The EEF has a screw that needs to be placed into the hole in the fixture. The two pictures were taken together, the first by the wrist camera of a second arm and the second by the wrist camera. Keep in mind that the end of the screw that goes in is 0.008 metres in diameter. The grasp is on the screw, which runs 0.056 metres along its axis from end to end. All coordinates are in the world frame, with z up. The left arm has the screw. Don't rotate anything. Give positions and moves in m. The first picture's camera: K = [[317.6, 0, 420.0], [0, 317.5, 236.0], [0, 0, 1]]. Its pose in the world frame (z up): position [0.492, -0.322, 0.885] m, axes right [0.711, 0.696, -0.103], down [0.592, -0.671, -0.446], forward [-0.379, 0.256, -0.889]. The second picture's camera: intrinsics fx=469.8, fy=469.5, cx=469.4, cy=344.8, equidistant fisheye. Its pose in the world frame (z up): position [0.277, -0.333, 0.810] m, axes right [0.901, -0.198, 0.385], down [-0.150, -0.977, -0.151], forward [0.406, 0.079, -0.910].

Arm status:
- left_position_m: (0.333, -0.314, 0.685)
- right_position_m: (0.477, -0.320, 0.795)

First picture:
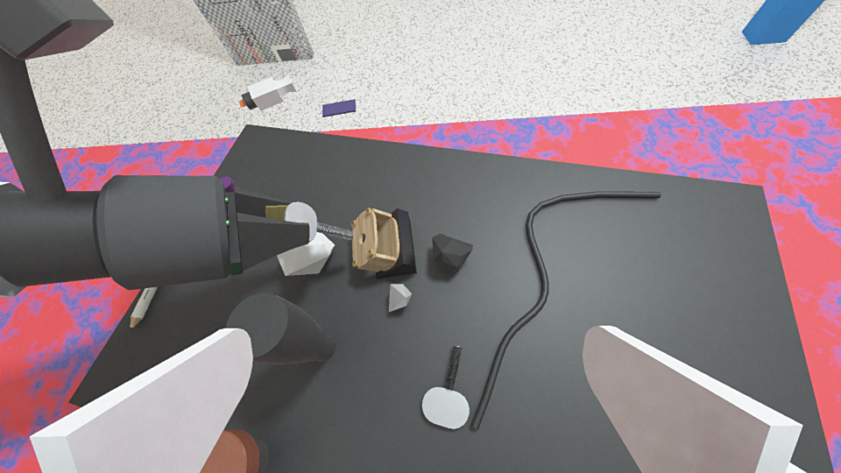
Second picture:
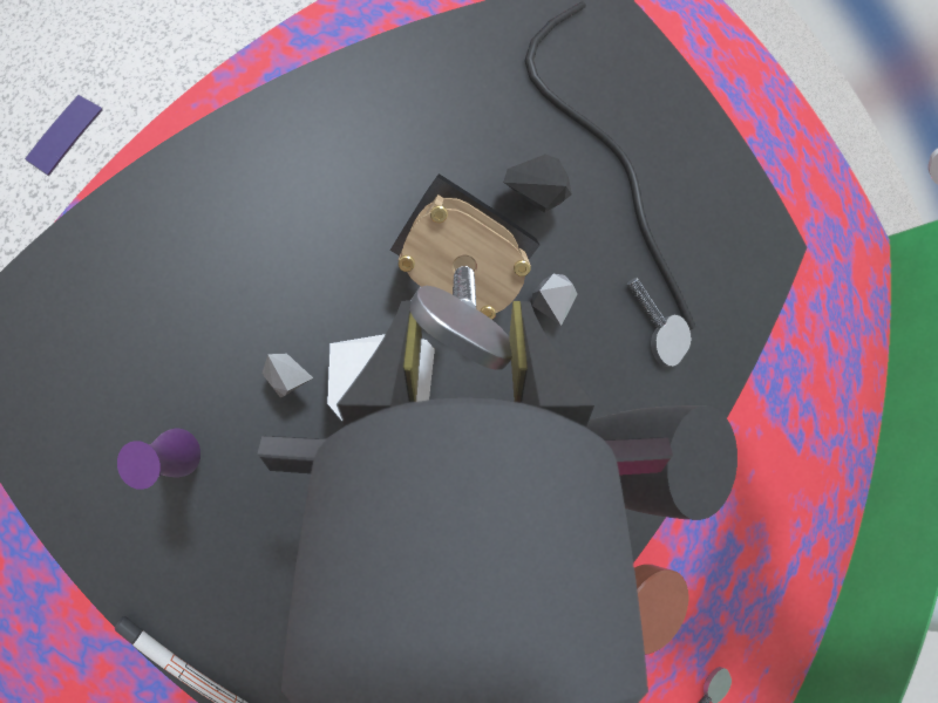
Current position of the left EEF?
(0.333, -0.314, 0.685)

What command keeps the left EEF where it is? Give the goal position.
(0.333, -0.314, 0.685)
